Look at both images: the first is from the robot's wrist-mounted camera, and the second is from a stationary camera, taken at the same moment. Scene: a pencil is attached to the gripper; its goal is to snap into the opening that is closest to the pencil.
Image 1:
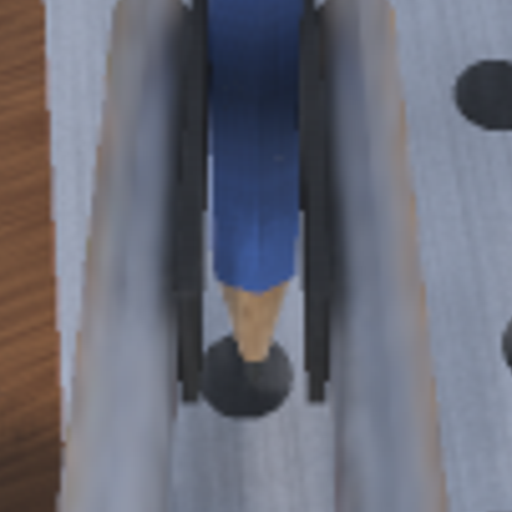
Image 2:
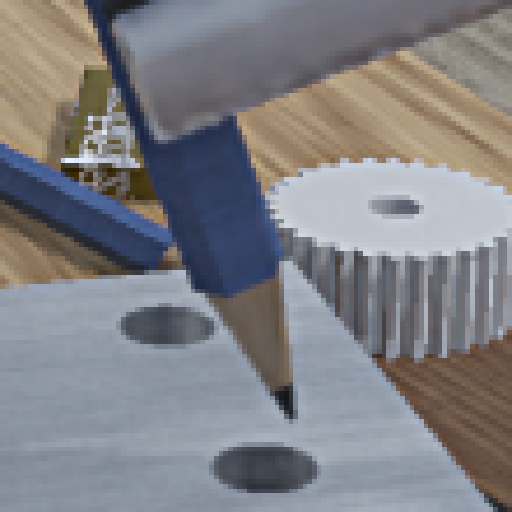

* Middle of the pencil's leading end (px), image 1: (253, 380)
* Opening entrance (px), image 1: (245, 375)
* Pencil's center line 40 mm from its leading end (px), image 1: (253, 68)
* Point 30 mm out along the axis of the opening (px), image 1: (242, 240)
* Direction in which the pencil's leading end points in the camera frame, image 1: [0.00, 0.81, 0.59]
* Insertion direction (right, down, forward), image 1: [0.01, 0.55, 0.83]
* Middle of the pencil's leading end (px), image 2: (292, 417)
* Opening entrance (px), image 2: (264, 468)
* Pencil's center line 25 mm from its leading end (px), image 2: (209, 190)
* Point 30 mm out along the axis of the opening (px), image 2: (277, 172)
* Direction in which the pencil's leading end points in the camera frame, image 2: [0.27, 0.86, 0.43]
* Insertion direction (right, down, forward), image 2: [-0.07, 0.93, 0.36]
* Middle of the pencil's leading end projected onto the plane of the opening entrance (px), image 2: (290, 461)
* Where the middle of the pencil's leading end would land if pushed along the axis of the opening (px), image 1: (254, 398)
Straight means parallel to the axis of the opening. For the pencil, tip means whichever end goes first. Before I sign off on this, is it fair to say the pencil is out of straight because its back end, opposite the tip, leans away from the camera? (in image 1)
Yes
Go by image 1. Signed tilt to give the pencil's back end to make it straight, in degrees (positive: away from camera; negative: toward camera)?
-20°
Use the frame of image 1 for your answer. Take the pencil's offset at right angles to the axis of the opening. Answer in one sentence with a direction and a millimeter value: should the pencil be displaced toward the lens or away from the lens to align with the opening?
It should be displaced 2.7 mm away from the lens.
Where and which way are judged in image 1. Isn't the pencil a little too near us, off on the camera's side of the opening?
Yes
